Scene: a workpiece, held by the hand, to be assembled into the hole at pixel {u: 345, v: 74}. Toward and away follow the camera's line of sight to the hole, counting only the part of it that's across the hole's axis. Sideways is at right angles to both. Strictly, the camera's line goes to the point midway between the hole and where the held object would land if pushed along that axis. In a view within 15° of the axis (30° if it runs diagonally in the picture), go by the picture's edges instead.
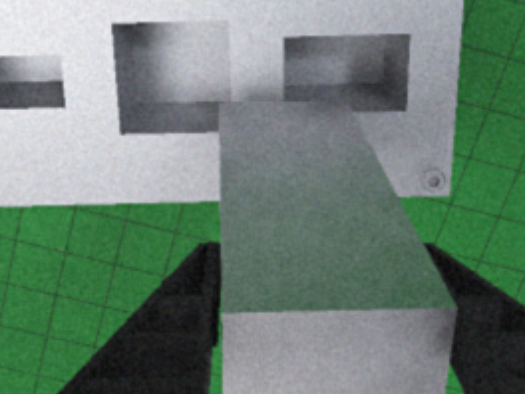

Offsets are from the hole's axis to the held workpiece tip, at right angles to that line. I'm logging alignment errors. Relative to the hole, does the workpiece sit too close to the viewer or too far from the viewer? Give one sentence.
It sits too far from the viewer.
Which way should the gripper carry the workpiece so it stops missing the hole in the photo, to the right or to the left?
It should carry it to the right.
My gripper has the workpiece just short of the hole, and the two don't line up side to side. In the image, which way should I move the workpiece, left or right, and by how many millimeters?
Right, 23 mm
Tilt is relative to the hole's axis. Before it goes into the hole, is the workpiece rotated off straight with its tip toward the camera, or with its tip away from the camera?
It's rotated with its tip toward the camera.
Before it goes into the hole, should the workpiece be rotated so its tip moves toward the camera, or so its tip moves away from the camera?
It should be rotated so its tip moves away from the camera.
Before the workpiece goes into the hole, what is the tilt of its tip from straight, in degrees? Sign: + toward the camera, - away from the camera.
+5°
